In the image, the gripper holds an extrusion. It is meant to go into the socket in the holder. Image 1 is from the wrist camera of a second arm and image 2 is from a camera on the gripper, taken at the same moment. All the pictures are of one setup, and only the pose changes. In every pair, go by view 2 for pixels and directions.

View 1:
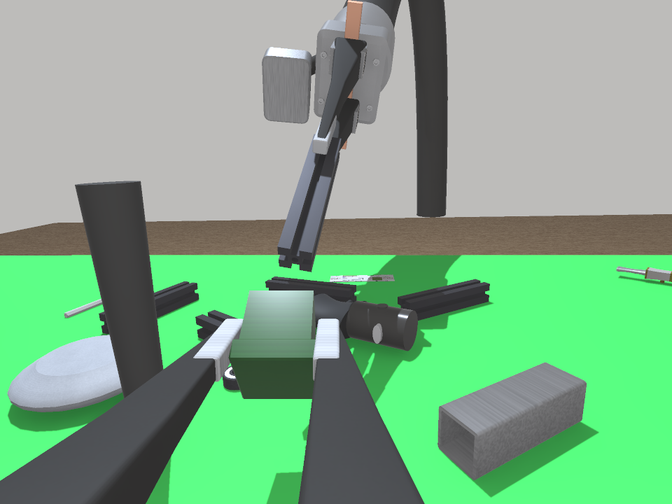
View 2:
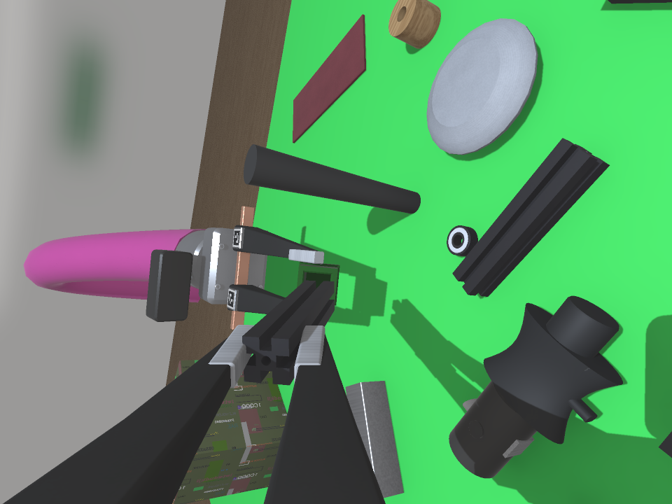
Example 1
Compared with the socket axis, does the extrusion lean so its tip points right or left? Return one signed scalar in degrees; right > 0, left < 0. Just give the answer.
11
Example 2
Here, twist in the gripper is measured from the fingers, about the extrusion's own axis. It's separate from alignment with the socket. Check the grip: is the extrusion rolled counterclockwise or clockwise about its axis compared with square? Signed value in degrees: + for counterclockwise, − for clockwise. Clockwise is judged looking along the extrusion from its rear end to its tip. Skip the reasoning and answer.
1

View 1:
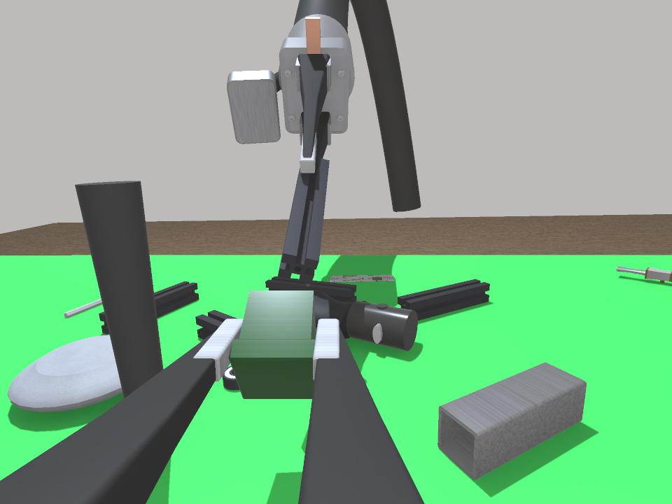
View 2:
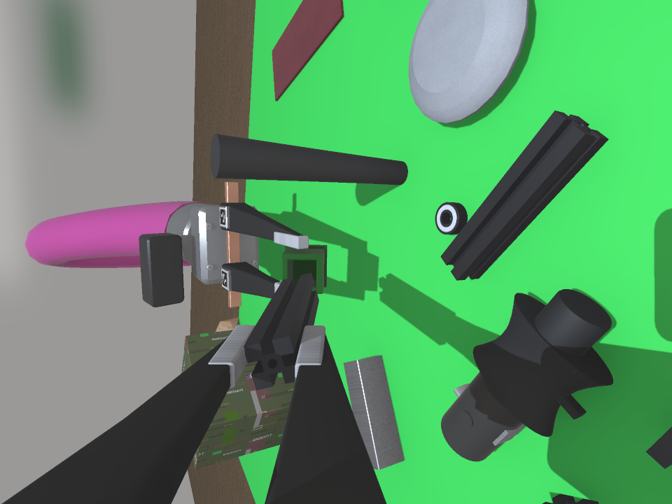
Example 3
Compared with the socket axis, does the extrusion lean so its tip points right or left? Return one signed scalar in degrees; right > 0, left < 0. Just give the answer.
1
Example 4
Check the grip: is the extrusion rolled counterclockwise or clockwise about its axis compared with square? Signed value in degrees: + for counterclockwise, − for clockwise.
15

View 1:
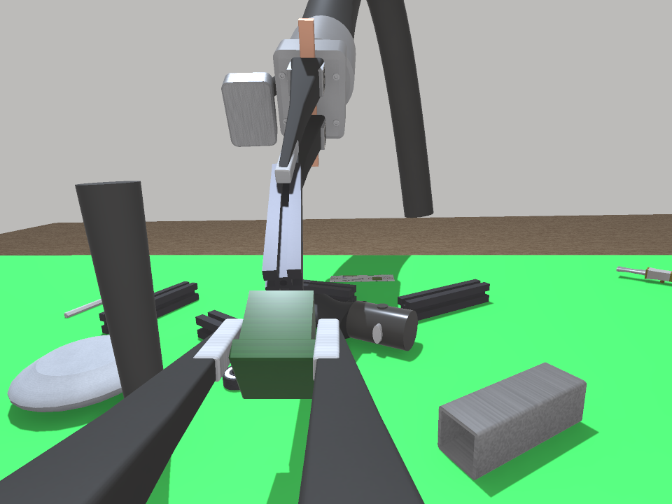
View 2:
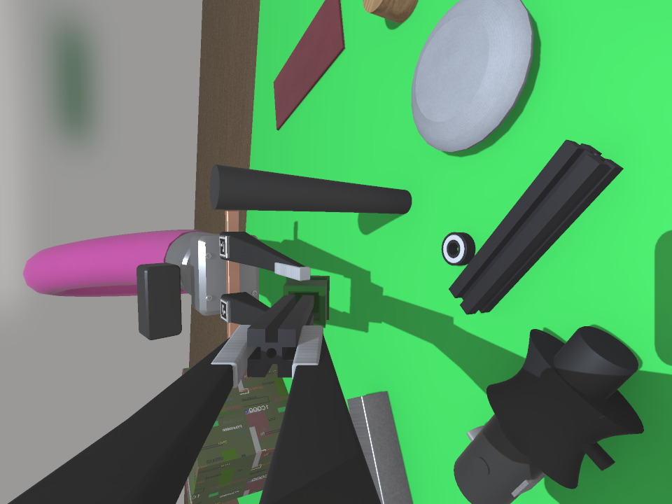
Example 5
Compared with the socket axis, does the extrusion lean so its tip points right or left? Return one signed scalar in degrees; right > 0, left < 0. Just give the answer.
0
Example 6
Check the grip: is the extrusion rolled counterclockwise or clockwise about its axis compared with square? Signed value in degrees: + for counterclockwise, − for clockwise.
0

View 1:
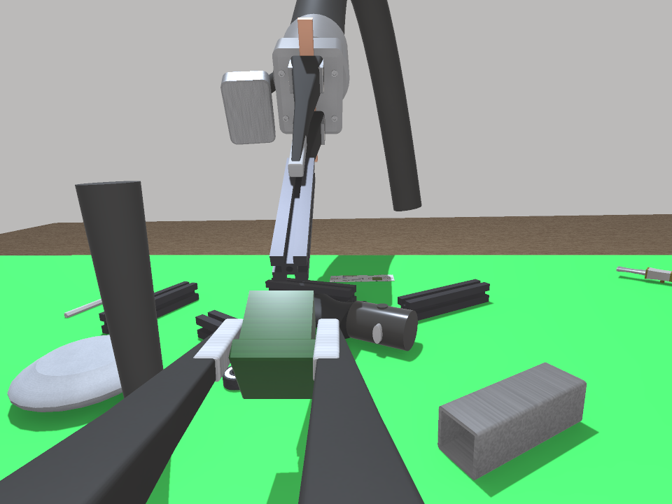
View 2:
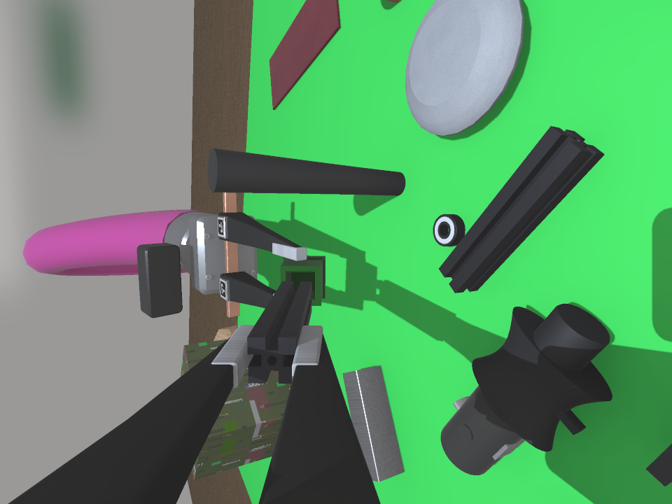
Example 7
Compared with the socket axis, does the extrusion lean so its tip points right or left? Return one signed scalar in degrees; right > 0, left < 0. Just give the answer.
0
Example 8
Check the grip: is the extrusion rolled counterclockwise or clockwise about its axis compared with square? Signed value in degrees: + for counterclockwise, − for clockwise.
0
